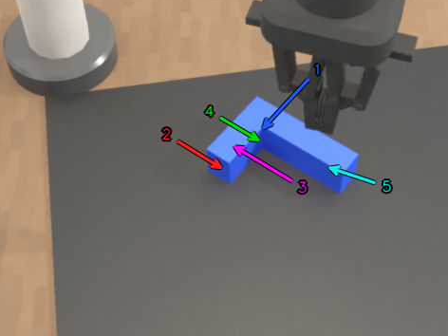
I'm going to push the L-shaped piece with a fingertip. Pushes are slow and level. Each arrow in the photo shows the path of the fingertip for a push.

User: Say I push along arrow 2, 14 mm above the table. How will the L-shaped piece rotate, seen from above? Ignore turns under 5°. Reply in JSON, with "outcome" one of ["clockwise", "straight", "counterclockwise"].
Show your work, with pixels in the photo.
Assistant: The push goes from [178, 141] to [220, 167].
In the photo, it goes mostly right.
The center of mass is at [278, 145].
The push's line passes below the center of mass.
Pushing right, below the center of mass, turns it counterclockwise.
Answer: {"outcome": "counterclockwise"}
